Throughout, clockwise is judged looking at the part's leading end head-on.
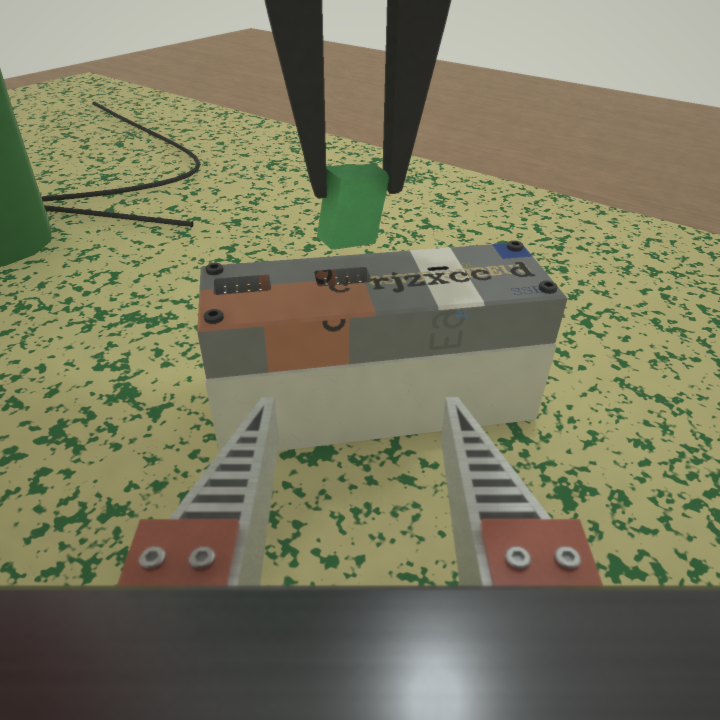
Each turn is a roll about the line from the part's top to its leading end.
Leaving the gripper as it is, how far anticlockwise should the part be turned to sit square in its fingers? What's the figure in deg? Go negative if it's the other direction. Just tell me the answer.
+23
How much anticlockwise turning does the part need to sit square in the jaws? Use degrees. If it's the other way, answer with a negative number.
+23
